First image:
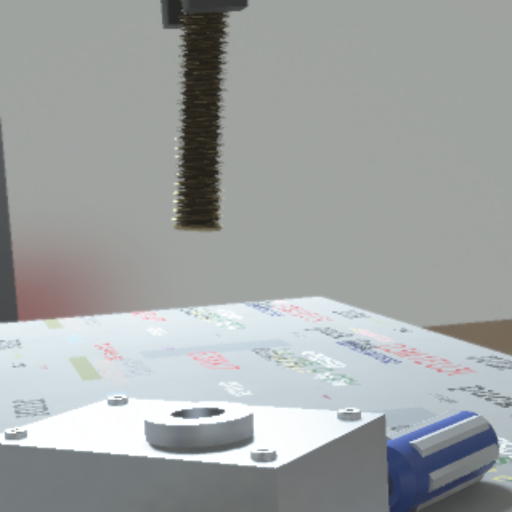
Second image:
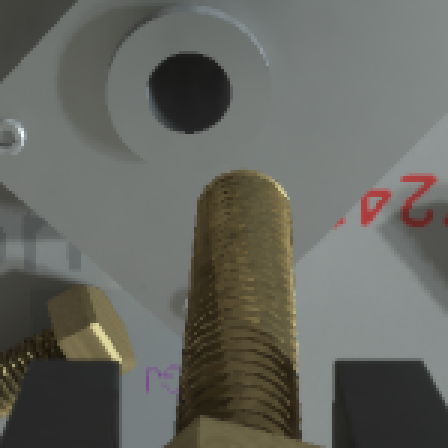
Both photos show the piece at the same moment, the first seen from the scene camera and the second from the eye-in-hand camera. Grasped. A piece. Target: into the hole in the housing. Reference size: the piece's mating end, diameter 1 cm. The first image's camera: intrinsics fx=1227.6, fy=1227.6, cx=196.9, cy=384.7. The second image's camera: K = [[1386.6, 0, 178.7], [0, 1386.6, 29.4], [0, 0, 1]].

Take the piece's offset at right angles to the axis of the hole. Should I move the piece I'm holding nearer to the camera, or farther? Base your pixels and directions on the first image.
I should move it nearer.
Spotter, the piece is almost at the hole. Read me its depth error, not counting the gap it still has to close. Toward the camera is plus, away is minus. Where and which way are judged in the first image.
-6.0 mm
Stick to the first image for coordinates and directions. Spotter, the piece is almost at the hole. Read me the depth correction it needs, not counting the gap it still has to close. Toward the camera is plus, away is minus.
+6.0 mm
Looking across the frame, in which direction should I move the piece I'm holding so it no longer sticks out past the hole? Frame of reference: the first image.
To the left.
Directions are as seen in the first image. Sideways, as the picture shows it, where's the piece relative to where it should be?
Too far right
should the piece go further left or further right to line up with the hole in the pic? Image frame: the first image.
further left
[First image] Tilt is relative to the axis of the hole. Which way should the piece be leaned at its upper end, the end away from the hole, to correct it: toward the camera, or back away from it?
Back away from it
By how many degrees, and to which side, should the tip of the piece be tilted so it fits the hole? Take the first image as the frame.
6° to the right
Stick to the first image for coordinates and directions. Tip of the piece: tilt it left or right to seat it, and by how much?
Right by 6°
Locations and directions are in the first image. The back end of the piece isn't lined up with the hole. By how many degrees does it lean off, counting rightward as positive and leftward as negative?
+6°
